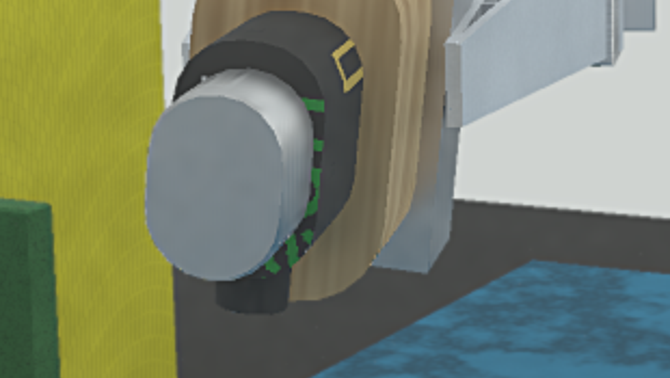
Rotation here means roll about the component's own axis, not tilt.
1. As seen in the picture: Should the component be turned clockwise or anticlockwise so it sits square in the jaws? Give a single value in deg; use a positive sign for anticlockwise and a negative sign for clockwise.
7

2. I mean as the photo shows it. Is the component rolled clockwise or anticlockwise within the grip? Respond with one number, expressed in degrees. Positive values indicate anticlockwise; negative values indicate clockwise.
-7

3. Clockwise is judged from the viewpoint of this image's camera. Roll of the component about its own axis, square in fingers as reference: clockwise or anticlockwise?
Clockwise
